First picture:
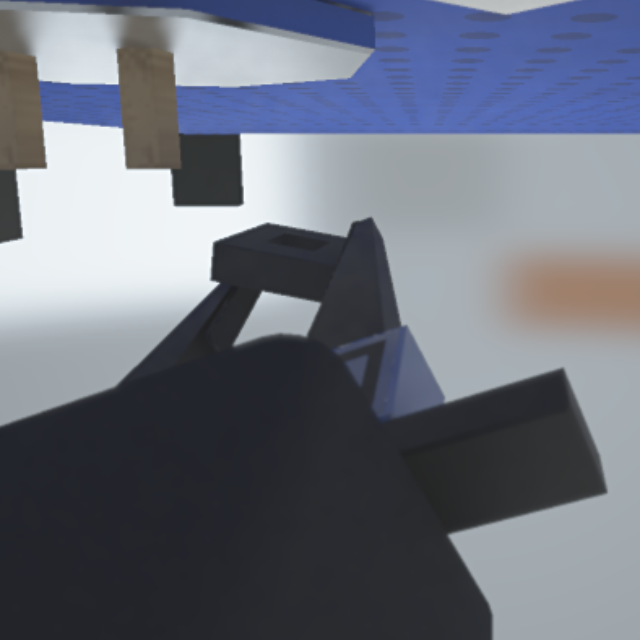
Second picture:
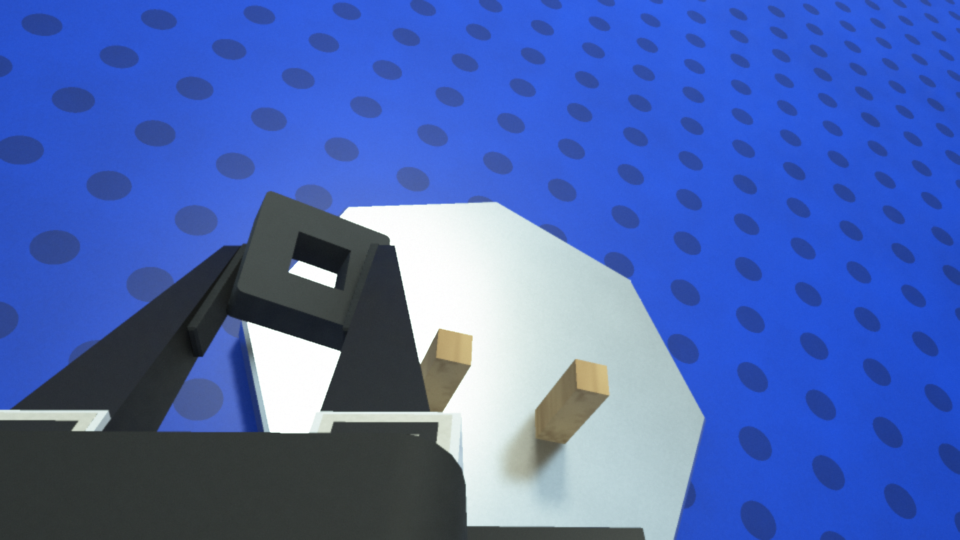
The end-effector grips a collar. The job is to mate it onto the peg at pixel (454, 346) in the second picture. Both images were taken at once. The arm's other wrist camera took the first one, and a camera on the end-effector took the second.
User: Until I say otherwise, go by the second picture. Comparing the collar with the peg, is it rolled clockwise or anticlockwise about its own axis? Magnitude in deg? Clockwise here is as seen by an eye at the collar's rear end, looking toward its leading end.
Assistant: 0°
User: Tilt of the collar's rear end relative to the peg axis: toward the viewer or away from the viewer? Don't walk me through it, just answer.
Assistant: Away
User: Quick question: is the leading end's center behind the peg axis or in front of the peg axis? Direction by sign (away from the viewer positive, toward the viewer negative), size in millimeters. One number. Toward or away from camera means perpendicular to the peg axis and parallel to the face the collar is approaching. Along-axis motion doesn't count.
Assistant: -10.3
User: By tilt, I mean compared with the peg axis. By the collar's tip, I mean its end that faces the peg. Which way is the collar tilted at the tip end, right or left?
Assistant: Left
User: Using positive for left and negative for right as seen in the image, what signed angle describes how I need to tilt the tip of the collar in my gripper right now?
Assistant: -9°
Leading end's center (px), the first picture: [299, 241]
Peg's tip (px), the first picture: [154, 169]
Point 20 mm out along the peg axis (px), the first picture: [161, 266]
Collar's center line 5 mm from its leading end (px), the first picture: [296, 266]
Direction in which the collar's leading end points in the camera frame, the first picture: [0.16, -0.96, -0.23]
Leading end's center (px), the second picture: [306, 285]
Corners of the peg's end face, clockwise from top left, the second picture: [438, 327], [473, 335], [471, 365], [436, 357]
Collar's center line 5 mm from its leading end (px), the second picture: [316, 268]
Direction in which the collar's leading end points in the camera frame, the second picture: [-0.48, 0.60, 0.64]
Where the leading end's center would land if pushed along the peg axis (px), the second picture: [295, 328]
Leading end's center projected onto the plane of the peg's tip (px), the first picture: [296, 169]
